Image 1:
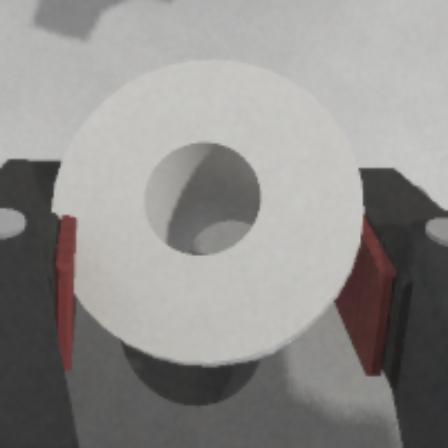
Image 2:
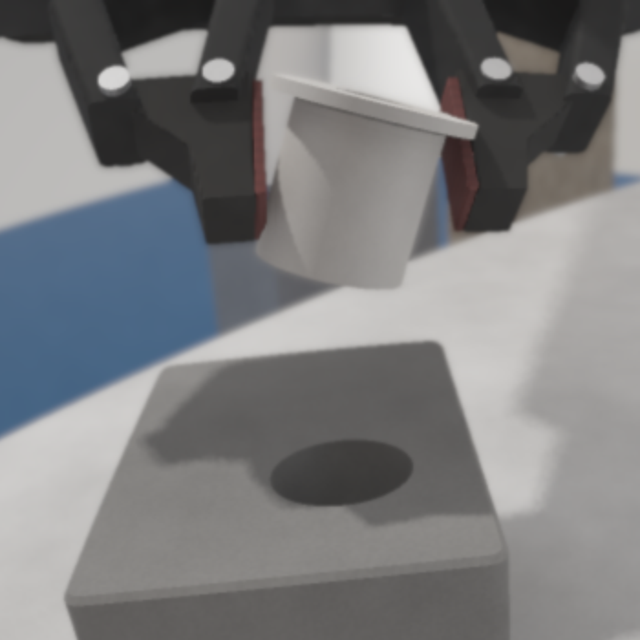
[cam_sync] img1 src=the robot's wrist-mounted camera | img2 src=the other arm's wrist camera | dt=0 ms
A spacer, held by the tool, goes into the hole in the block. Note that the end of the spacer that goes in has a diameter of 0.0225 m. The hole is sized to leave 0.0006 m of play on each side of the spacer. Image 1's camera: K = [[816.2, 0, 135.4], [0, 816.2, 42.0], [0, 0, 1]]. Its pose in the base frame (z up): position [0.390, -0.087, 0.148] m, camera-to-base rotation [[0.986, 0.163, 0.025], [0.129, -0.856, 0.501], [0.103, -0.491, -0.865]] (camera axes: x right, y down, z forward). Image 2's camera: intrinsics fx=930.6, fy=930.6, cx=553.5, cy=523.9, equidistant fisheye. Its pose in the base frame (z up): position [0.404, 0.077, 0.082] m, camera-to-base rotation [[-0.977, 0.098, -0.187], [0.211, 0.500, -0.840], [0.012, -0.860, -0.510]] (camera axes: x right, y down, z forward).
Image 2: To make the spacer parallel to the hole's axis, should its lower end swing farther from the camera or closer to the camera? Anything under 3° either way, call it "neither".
neither
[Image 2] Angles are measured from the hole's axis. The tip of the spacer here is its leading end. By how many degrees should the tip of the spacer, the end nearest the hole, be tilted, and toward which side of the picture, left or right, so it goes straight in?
18° to the right
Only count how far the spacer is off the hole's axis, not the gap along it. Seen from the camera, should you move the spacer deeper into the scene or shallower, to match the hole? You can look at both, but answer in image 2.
Deeper
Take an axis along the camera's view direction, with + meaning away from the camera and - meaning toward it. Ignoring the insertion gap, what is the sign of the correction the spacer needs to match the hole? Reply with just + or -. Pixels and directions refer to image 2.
+
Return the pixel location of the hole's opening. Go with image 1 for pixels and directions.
(192, 325)
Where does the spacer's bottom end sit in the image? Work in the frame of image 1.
(230, 266)
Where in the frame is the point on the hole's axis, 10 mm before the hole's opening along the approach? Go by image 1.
(203, 312)
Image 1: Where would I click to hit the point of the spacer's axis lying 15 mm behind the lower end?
(215, 229)
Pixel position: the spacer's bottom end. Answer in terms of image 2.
(329, 265)
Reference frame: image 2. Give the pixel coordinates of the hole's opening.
(341, 470)
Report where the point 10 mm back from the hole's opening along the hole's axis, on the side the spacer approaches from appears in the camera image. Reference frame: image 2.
(335, 414)
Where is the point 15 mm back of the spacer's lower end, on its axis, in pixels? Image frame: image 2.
(355, 167)
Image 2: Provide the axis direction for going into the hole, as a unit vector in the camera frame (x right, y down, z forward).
[-0.01, 0.86, 0.51]
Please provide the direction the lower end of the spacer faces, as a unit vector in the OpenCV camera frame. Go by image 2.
[-0.31, 0.86, 0.40]
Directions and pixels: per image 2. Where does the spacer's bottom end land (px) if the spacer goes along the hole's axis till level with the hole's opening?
(347, 472)
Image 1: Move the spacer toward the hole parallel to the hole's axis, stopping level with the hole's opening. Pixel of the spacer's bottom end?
(187, 320)
